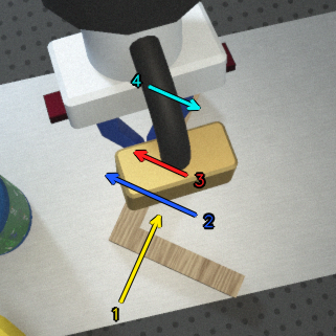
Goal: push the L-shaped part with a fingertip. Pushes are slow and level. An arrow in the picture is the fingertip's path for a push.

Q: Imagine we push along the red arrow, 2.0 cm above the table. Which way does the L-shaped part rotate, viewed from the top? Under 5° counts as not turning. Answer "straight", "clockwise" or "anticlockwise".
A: anticlockwise
